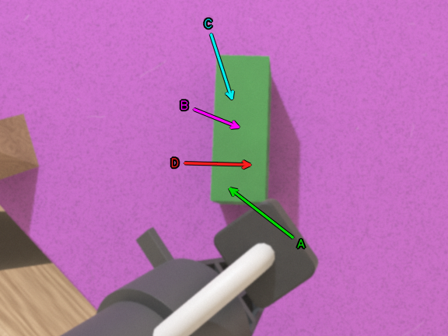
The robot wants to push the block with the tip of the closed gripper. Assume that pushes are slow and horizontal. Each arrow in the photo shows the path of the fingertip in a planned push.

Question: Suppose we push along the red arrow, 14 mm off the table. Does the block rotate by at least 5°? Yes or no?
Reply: Yes

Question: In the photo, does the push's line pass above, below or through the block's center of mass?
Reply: Below it

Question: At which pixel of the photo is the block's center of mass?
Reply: (243, 133)

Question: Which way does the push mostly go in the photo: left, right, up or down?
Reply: right

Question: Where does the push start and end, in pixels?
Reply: From (185, 163) to (249, 164)
